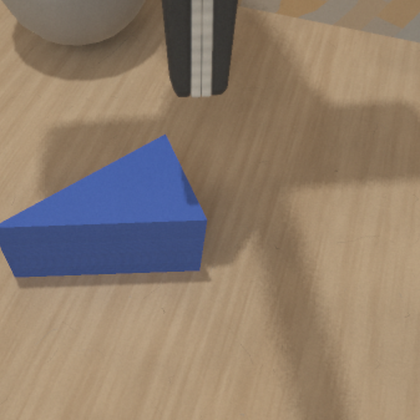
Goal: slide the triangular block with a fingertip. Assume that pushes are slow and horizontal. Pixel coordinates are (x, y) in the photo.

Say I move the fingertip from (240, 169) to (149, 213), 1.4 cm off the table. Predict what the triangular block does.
It slides along with almost no turn.
